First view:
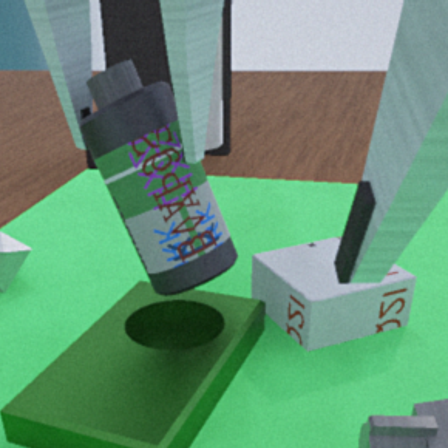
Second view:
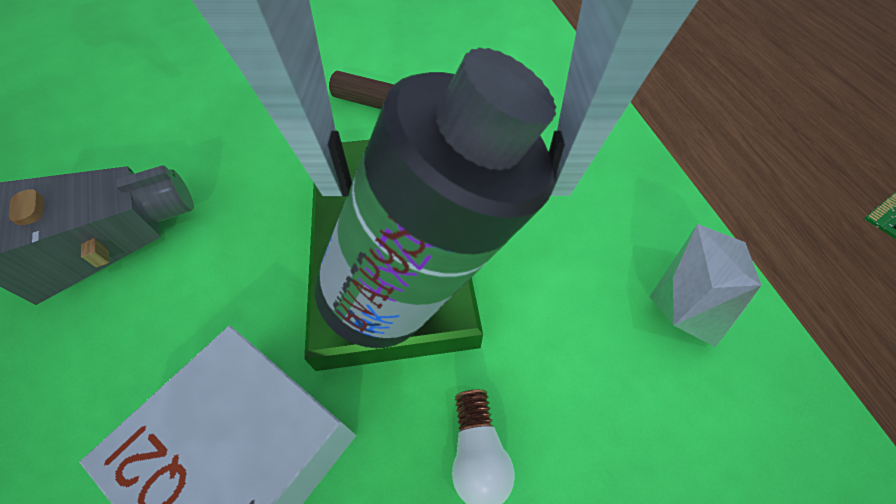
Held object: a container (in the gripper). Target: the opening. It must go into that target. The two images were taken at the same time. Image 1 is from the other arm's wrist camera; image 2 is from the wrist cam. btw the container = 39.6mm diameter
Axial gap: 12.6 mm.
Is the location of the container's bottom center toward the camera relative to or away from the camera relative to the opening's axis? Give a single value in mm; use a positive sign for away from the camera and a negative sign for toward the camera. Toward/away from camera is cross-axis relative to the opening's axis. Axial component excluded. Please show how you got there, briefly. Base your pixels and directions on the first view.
The first view: bottom at (197, 277), opening at (174, 323)
The second view: bottom at (372, 294), opening at (381, 263)
Let g be the gap along the axis, d the offset away from the first view's camera, and s the offset to the right in the first view
s ≈ 10.7 mm
In the first view it looks 19.5 mm out along the axis: 0.87 g + 0.5 d - 0.01 s = 19.5
In the second view it looks -9.7 mm out along the axis: 0.54 g - 0.81 d - 0.22 s = -9.7
Solving: g = 12.5 mm, d = 17.4 mm
Answer: 17.4
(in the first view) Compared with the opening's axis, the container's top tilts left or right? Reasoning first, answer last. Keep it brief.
Bottom at (197, 277)
50 mm back along its center line: (150, 167)
If it were straight, that would be at (195, 161)
The difference has a component of 45.5 px left
At about 2.49 px/mm, that's 45.5 / 2.49 = 18.3 mm
Its top leans asin(18.3 / 50) = 21° that way, so its bottom points right
Answer: left
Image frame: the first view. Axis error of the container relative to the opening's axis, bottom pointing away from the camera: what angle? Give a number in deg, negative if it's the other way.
-13
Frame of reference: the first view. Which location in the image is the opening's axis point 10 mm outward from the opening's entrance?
(173, 302)
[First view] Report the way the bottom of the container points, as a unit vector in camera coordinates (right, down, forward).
[0.41, 0.86, 0.31]
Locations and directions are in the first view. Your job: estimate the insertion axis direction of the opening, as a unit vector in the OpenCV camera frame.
[0.05, 0.83, 0.56]
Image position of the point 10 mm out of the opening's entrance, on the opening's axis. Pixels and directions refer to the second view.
(378, 250)
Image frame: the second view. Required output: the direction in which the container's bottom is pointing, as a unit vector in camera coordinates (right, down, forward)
[-0.42, 0.51, 0.75]
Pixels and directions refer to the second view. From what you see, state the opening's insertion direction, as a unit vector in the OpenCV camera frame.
[0.00, 0.55, 0.84]
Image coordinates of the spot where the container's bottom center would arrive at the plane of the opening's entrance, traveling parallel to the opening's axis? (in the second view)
(377, 310)
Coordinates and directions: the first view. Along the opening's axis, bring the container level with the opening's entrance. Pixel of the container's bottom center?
(198, 303)
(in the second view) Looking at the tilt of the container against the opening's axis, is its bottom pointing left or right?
left
